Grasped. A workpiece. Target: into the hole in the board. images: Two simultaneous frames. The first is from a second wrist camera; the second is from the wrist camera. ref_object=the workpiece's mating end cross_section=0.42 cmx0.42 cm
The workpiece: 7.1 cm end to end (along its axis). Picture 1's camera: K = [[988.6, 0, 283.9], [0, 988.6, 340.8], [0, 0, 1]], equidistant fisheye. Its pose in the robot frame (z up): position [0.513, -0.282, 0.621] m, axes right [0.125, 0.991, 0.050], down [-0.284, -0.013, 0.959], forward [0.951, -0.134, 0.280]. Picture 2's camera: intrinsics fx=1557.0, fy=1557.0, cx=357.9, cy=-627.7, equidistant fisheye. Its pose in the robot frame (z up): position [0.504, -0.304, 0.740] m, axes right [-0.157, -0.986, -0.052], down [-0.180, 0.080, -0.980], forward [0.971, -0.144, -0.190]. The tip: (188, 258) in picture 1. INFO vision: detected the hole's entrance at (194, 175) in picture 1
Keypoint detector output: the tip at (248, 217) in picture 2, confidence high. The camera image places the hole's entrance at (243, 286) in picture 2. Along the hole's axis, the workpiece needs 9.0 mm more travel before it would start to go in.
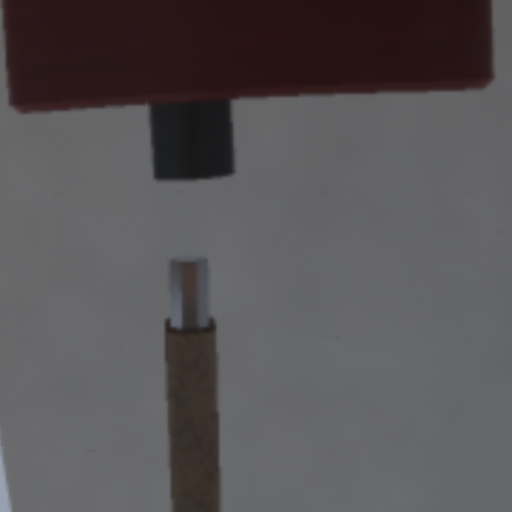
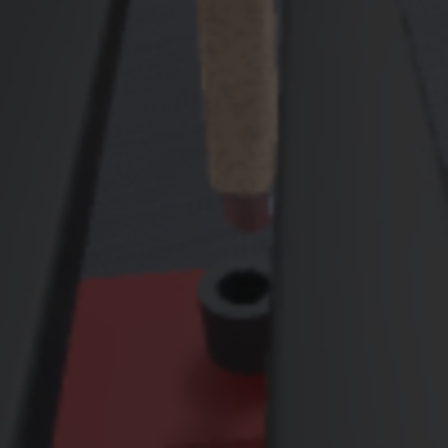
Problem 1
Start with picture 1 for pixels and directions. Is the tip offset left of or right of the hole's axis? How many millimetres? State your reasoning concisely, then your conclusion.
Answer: Tip at (188, 258), hole at (194, 175)
Gap along the axis ≈ 9.0 mm
Pushed straight in, it lands at (182, 175)
Its miss has a component of 11.9 px left
Scale that way ≈ 9.43 px/mm
Offset = 11.9 / 9.43 = 1.3 mm
So: 1.3 mm left

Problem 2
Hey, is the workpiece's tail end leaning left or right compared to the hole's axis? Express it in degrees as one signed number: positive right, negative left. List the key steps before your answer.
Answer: Tip at (188, 258)
20 mm back along its center line: (193, 434)
If it were straight, that would be at (202, 431)
The difference has a component of 8.8 px left
At about 8.83 px/mm, that's 8.8 / 8.83 = 1.0 mm
Its tail end leans asin(1.0 / 20) = 3° that way, so its tip points right
So: -3

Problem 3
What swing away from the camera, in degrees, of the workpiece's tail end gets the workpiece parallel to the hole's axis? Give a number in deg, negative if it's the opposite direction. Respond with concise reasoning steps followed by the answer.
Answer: Tip at (188, 258)
20 mm back along its center line: (193, 434)
If it were straight, that would be at (202, 431)
The difference has a component of 2.7 px closer to the camera
At about 3.2 px/mm, that's 2.7 / 3.2 = 0.8 mm
Its tail end leans asin(0.8 / 20) = 2° that way, so its tip points farther from the camera
So: 2
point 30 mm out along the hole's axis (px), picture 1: (214, 440)
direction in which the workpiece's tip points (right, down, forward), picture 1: [-0.01, -0.97, -0.23]
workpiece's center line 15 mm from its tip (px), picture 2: (241, 96)
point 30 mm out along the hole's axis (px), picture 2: (212, 38)
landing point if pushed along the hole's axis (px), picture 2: (257, 284)
